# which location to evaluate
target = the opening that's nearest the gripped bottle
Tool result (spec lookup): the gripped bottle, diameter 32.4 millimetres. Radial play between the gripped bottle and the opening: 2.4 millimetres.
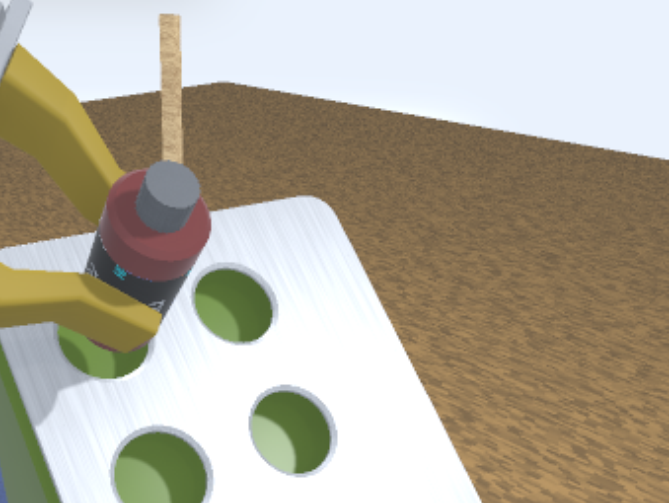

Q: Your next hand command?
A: It's lined up and straight, so slide it straight in.

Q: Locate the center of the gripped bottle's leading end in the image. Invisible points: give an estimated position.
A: (115,316)

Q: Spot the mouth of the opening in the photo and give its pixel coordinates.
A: (105,334)

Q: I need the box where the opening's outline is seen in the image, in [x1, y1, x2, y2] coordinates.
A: [58, 294, 150, 377]

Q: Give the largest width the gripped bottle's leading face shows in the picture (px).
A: 75 px

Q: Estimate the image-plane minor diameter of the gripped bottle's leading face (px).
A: 63 px

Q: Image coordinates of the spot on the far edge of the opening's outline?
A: (120,298)

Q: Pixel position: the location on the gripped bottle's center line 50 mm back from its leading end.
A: (148,242)

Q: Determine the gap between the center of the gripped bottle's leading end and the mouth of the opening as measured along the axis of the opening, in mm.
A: 14.6 mm

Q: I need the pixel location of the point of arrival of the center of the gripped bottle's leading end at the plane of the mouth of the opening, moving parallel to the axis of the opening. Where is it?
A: (108,333)

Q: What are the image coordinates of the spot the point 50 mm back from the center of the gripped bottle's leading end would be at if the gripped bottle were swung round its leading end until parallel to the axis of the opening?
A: (147,242)
